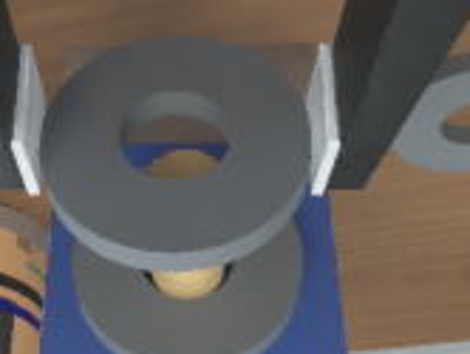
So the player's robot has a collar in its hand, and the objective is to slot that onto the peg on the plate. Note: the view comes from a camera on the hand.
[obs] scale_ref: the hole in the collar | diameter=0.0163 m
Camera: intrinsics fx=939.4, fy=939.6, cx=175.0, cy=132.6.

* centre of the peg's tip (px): [186, 178]
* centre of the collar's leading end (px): [176, 156]
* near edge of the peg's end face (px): [187, 209]
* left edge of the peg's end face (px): [151, 179]
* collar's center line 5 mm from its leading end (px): [174, 136]
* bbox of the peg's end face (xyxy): [151, 149, 221, 209]
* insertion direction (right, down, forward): [0.02, 0.59, 0.81]
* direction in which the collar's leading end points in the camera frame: [0.04, 0.61, 0.79]
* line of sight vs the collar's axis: 36 deg
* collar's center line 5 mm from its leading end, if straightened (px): [175, 137]
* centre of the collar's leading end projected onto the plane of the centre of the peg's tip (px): [176, 167]
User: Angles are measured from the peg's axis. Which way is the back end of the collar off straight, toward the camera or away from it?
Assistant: Away from the camera, by 2°.
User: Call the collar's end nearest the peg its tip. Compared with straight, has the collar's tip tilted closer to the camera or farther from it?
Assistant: Closer to the camera.
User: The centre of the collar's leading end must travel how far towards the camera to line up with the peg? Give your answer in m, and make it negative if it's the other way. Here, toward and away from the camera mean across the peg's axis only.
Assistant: 0.0020
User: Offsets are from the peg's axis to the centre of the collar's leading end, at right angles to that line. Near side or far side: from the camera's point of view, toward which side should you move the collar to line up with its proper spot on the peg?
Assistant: Near side
